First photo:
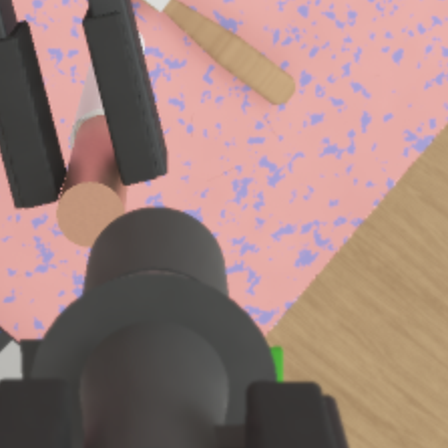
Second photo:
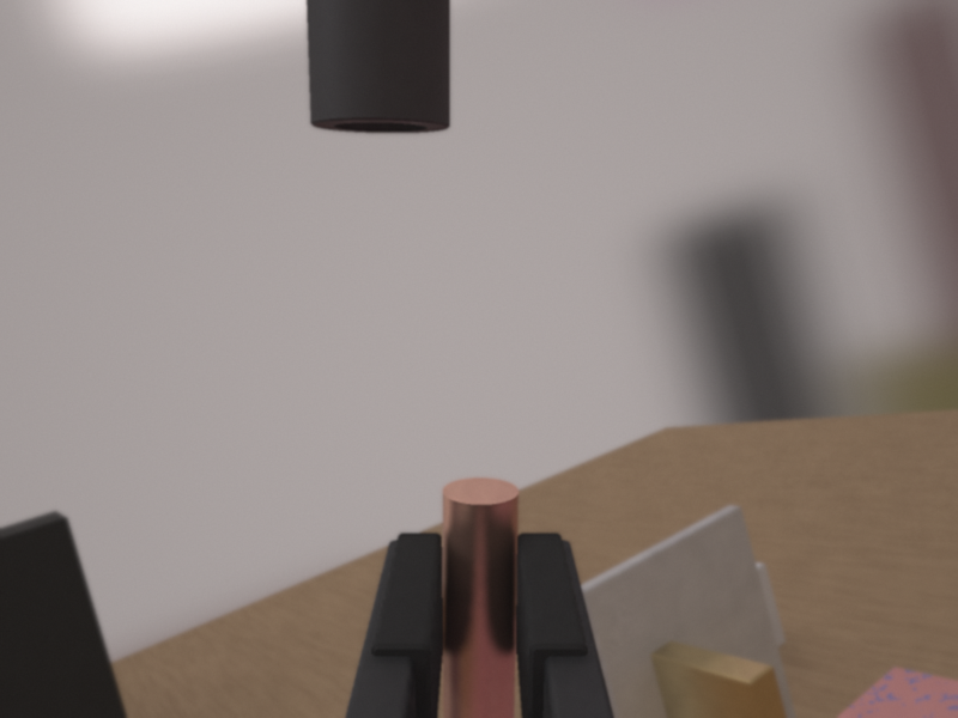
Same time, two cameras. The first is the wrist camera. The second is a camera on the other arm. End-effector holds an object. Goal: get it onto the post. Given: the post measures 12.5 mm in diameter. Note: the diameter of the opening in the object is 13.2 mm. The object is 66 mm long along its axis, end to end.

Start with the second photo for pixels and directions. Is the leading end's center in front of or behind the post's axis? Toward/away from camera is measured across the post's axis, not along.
in front
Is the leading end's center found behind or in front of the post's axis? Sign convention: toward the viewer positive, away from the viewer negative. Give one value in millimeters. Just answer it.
+6.2
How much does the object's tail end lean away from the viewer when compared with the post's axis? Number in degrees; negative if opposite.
0
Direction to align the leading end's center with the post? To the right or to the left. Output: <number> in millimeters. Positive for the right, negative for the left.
+14.8
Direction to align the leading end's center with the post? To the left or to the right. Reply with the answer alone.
right
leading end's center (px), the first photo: (156, 272)
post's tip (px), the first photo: (90, 215)
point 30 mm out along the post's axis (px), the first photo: (80, 274)
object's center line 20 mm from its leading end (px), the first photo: (155, 330)
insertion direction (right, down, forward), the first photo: [0.00, -0.21, 0.98]
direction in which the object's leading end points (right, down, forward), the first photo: [0.00, -0.21, 0.98]
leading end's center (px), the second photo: (381, 127)
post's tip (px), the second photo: (480, 490)
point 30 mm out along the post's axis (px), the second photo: (481, 307)
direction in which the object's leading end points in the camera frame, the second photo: [-0.01, 0.98, 0.20]
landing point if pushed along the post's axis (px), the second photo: (387, 505)
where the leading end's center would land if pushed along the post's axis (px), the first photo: (158, 161)
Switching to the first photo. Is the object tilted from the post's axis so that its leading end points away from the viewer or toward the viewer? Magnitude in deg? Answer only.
0°
